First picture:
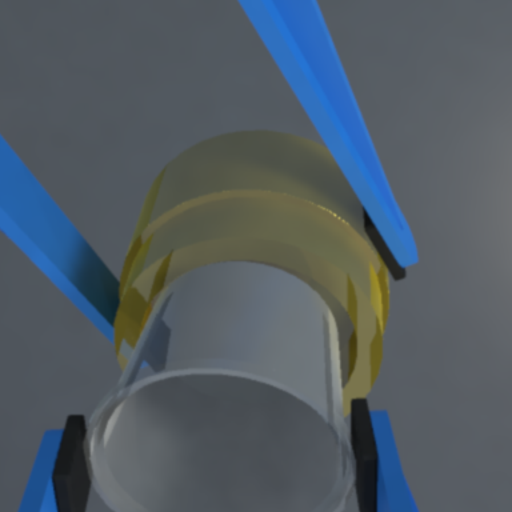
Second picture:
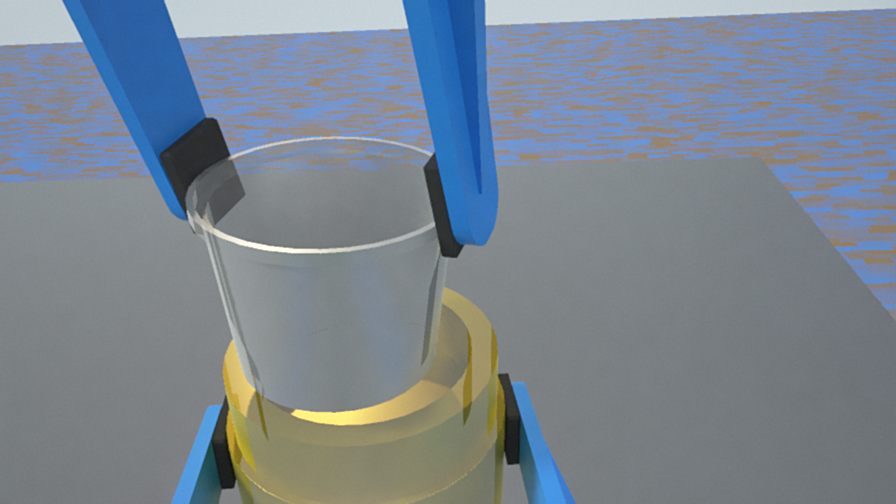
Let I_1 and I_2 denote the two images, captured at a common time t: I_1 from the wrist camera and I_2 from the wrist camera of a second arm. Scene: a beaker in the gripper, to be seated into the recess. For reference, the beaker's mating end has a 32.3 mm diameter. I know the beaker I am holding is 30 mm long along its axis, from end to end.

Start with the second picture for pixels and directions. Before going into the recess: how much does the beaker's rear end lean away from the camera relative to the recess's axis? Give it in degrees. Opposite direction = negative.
0
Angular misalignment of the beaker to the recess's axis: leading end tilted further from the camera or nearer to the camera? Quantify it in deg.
0°
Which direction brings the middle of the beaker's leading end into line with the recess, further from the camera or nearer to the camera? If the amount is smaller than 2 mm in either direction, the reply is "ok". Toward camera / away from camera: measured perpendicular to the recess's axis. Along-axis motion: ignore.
further
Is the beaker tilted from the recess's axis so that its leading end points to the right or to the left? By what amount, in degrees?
left, 2°
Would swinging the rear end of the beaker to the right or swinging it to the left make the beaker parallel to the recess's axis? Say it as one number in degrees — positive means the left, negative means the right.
2
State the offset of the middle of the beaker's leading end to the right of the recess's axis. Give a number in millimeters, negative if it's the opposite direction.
-3.9
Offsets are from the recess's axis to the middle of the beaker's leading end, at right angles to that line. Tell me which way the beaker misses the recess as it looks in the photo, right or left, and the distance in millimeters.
Left, 3.9 millimeters
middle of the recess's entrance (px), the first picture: x=249, y=348
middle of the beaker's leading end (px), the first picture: x=244, y=336
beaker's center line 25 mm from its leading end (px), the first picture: x=224, y=445
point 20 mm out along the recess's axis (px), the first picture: x=238, y=427
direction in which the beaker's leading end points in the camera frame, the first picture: [0.02, -0.59, 0.81]
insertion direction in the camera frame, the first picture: [-0.01, -0.56, 0.83]
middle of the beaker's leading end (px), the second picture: x=339, y=347
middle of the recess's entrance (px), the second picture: x=362, y=347
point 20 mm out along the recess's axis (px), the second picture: x=353, y=251
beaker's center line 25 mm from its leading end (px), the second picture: x=330, y=213
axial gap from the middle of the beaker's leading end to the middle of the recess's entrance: 5.5 mm
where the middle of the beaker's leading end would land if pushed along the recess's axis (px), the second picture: x=342, y=372
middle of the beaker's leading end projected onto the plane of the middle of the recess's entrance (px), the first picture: x=247, y=316
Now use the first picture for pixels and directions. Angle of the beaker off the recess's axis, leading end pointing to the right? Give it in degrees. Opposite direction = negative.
1
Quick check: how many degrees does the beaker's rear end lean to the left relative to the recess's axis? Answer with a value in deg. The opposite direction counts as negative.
1
